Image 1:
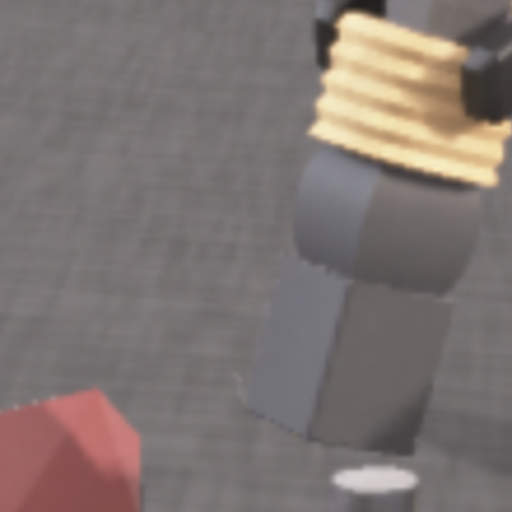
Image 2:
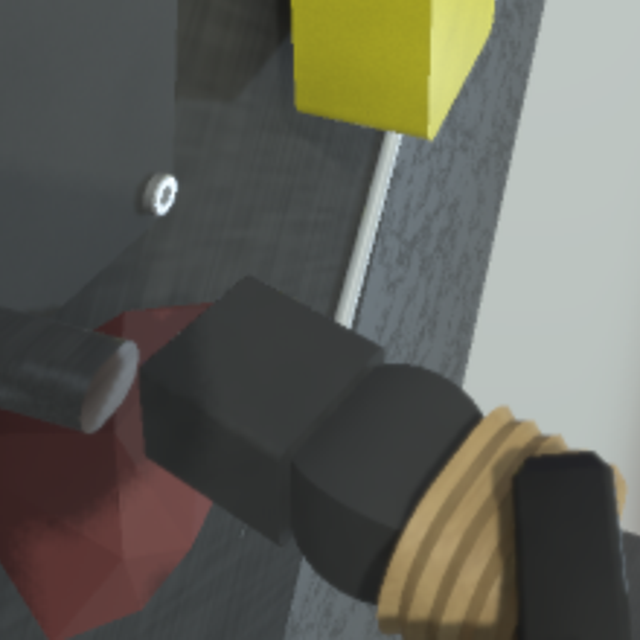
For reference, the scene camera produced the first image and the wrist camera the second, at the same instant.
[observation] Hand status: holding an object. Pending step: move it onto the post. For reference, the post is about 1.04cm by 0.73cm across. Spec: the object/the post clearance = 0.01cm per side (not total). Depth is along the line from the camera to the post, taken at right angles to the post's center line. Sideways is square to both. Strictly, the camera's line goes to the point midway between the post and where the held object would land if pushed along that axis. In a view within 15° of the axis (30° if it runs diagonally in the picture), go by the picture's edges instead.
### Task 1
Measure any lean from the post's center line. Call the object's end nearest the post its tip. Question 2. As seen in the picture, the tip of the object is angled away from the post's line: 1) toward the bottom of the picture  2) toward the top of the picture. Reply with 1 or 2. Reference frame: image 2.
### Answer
2

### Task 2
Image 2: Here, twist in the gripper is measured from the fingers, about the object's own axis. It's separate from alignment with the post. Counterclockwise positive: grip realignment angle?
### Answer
+17°

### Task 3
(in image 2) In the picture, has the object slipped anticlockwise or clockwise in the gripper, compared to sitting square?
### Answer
clockwise

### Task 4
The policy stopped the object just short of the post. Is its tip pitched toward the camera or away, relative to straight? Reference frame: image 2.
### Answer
Its tip is pitched away from the camera.

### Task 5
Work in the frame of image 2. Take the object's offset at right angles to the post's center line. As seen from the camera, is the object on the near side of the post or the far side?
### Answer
far

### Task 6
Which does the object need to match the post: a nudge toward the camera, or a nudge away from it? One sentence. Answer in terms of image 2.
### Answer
It needs a nudge toward the camera.

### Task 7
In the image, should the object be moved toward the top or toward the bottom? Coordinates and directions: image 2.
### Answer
Bottom

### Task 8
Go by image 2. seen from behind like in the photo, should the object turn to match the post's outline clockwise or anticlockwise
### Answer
clockwise

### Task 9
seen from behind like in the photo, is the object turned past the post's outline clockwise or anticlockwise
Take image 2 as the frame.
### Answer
anticlockwise

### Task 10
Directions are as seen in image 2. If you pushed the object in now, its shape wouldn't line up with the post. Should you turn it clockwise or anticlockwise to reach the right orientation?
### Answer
Turn it clockwise.
